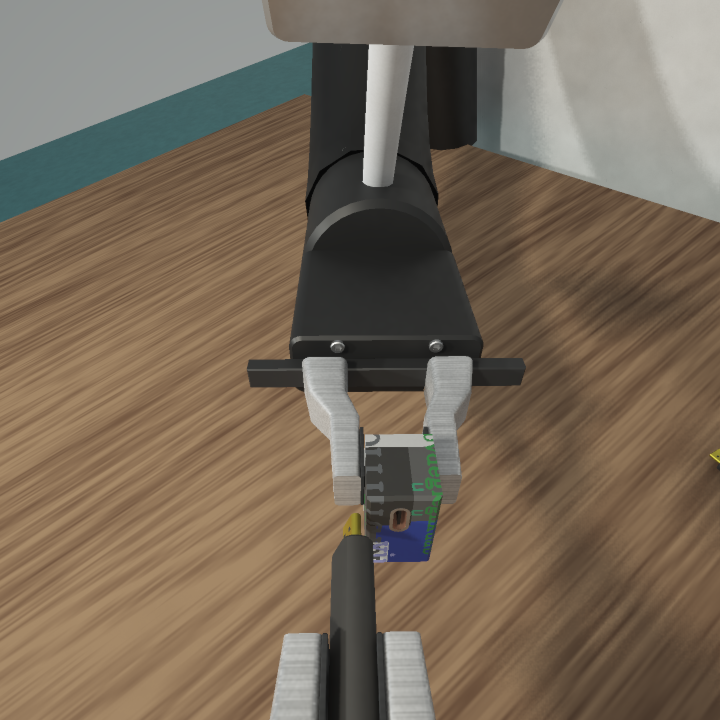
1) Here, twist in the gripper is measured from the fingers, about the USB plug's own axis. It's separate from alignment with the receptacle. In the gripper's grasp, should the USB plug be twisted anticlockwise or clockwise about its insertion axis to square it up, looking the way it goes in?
Anticlockwise
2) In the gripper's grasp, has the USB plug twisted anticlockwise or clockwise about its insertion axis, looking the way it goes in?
Clockwise
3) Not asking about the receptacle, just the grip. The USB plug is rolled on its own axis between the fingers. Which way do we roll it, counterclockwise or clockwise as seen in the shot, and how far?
Counterclockwise, 19°
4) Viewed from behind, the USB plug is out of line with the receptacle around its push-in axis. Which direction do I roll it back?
Counterclockwise
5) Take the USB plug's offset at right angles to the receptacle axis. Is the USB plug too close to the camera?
Yes.
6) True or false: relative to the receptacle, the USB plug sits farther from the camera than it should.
False
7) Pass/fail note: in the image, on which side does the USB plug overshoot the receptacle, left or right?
Left
